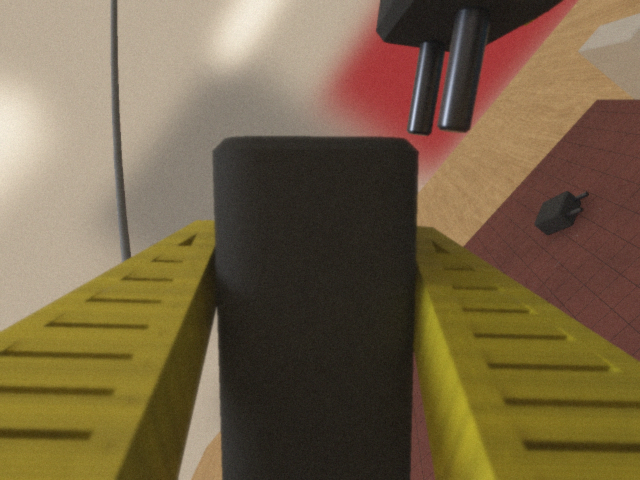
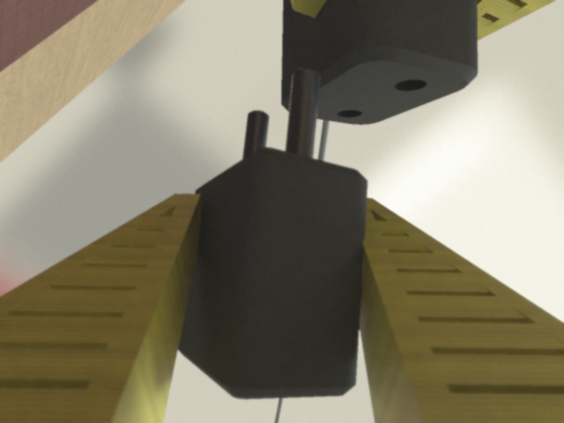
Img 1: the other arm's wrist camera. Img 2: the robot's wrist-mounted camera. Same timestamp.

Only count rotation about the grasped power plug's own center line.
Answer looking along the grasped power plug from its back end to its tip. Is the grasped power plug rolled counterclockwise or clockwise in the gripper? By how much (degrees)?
25 degrees clockwise
